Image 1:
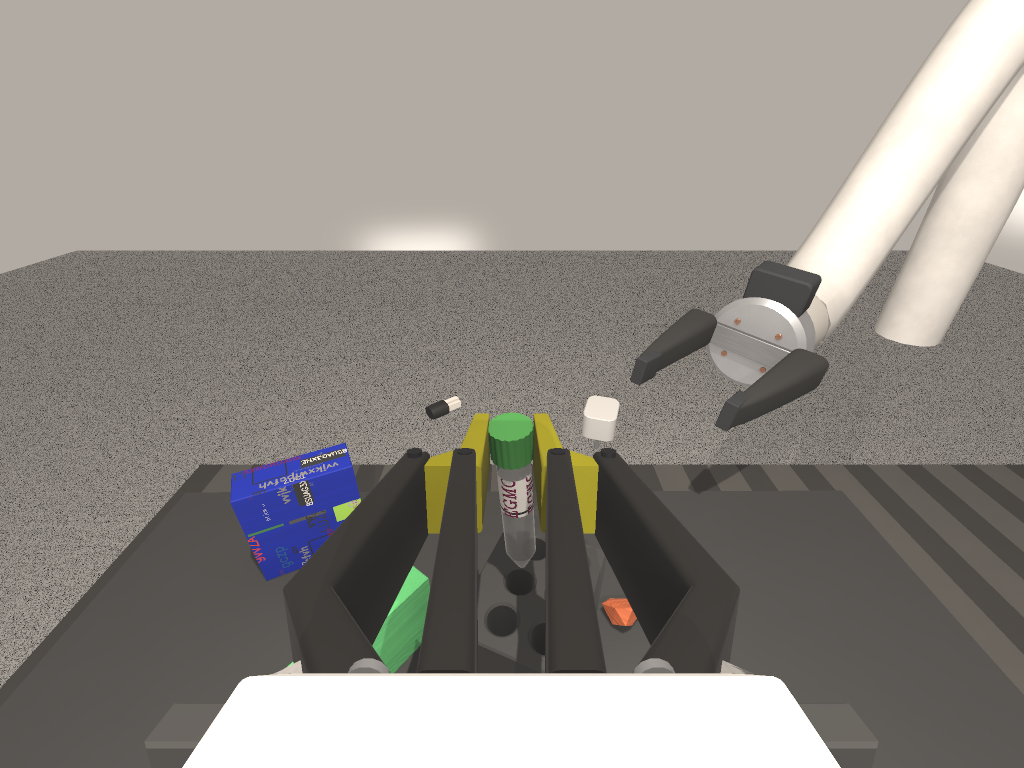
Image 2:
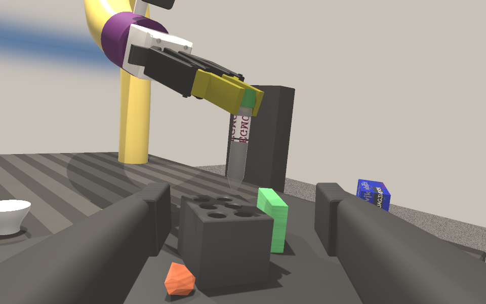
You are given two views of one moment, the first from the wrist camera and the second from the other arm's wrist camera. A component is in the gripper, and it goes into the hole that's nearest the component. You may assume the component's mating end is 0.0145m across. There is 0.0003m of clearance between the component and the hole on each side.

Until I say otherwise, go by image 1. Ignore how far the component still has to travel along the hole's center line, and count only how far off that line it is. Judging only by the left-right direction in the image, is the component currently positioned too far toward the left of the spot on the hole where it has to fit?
No

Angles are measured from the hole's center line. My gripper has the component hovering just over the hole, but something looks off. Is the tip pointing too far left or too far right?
Too far right.

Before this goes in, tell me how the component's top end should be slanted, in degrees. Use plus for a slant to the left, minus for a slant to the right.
-4°

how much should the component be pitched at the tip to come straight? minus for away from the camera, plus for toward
+2°
